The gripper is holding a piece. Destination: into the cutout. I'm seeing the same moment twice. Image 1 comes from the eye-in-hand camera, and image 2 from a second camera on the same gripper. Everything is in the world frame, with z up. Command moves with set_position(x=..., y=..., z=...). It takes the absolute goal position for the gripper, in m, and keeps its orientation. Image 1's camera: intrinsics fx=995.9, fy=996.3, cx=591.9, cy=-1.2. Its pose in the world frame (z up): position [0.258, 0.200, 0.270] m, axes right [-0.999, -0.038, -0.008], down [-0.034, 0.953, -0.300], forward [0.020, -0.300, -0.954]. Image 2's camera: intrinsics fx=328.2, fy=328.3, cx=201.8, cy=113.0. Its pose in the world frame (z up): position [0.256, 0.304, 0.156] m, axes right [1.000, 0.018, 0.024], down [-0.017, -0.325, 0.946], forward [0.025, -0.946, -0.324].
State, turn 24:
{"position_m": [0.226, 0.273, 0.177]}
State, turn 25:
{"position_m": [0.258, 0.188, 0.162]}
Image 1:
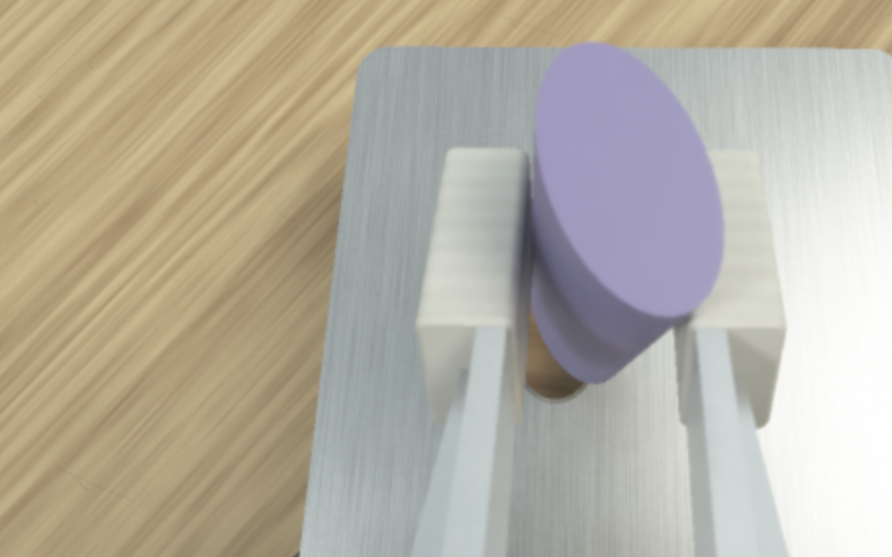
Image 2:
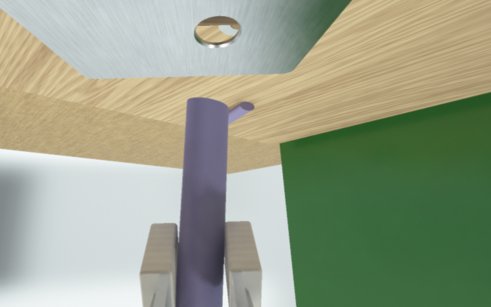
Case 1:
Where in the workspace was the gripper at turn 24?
[0.226, 0.273, 0.177]

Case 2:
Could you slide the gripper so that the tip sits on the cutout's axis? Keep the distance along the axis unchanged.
set_position(x=0.262, y=0.186, z=0.162)

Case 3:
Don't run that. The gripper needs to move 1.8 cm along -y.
set_position(x=0.258, y=0.170, z=0.162)
